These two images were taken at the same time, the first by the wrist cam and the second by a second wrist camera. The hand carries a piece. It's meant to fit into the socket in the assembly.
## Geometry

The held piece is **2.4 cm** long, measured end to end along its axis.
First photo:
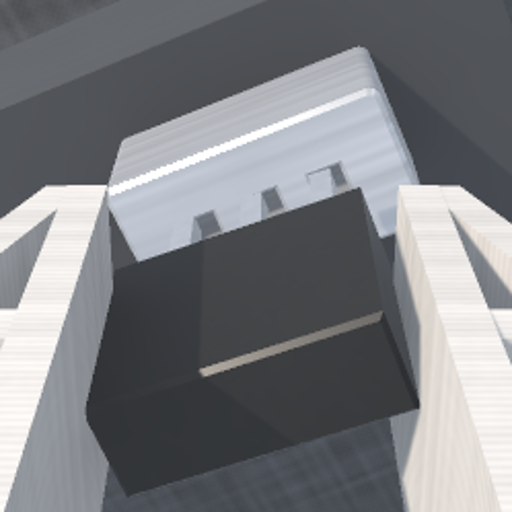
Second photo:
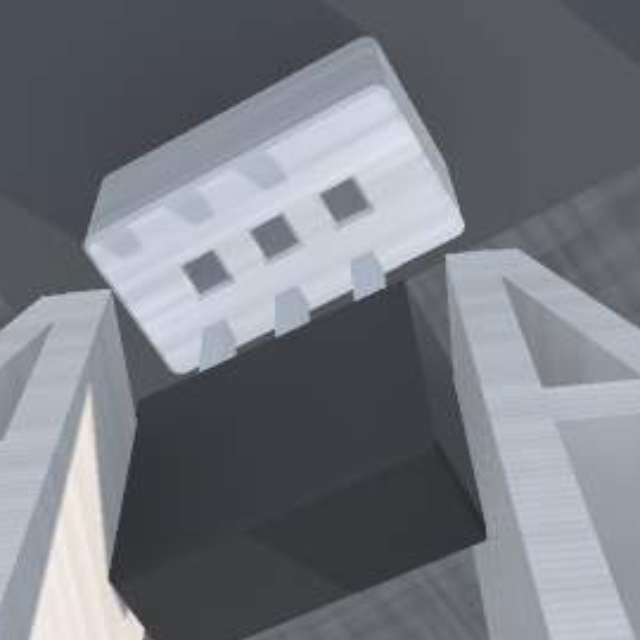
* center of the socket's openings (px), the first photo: (266, 208)
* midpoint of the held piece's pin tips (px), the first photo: (254, 204)
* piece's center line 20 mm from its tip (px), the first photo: (251, 368)
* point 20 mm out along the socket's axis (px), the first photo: (267, 362)
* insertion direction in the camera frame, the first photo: [0.01, -0.37, 0.93]
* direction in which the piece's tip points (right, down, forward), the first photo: [0.01, -0.37, 0.93]
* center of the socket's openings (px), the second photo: (273, 239)
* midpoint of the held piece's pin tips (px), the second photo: (292, 299)
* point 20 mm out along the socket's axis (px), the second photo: (273, 422)
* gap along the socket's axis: 0.0040 m
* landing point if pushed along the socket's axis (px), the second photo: (291, 269)
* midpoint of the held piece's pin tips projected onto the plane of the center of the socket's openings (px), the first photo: (255, 180)
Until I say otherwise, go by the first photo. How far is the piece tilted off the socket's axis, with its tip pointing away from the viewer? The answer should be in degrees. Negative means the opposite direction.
0
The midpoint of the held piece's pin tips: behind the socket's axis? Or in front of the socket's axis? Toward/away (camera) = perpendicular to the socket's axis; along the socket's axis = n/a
in front
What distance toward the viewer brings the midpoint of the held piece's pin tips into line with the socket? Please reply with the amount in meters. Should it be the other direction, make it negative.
-0.0023
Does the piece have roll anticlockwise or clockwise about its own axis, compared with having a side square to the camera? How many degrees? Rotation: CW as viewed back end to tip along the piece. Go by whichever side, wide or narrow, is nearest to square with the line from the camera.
anticlockwise, 22°
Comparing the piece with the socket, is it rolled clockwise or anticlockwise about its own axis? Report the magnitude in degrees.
clockwise, 2°
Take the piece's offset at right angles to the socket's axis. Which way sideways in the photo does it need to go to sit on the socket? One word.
right
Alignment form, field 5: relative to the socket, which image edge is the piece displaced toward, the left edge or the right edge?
Left edge
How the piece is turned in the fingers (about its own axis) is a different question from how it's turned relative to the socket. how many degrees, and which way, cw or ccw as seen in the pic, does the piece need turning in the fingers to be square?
21° cw
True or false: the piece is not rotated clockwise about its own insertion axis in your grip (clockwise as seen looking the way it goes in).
True
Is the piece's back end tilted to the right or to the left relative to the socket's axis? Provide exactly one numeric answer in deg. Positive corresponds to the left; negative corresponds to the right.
0
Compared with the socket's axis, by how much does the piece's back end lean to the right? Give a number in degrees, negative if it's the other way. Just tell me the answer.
0
